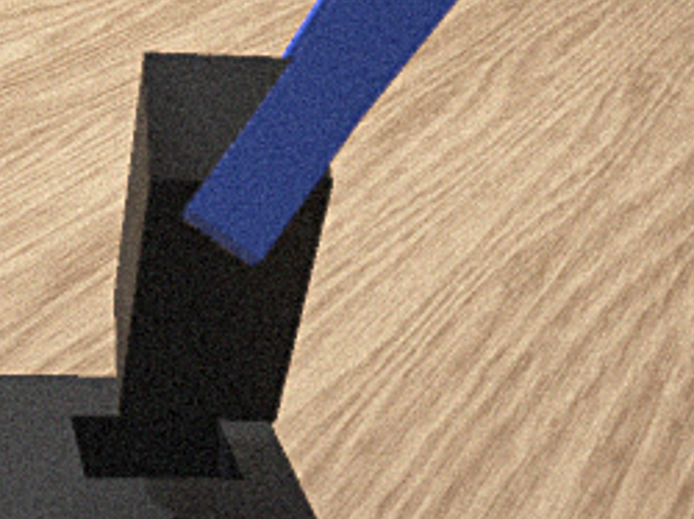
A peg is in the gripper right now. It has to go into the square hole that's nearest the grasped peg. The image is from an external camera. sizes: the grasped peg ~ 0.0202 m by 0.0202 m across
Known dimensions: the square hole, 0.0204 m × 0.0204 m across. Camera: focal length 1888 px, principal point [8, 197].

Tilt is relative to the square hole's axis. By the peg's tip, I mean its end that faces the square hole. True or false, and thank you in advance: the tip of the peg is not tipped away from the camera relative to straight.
False
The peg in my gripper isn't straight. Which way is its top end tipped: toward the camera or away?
Toward the camera.
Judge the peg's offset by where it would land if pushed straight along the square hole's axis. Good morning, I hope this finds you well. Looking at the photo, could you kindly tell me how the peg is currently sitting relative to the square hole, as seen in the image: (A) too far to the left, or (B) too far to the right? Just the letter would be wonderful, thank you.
B
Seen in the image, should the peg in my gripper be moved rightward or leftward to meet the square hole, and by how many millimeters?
Leftward, 4 mm
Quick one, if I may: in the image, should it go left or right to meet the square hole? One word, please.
left
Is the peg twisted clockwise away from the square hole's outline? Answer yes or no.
Yes
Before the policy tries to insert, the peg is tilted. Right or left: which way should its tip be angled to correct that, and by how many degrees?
Right, 3 degrees
